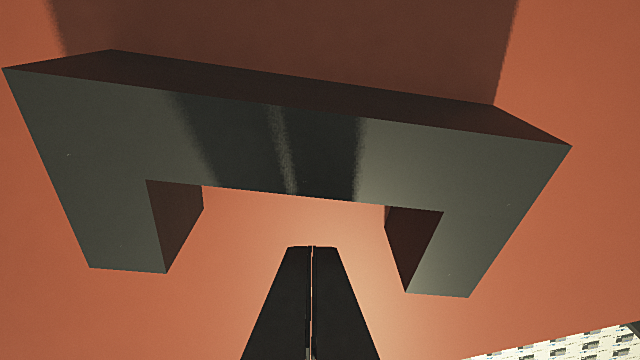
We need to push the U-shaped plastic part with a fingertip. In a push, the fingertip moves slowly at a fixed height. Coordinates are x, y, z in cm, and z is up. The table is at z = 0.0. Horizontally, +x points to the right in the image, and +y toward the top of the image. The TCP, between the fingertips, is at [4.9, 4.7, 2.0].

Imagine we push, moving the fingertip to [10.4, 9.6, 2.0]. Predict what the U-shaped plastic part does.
It slides, and turns counterclockwise by about 25° (seen from above).
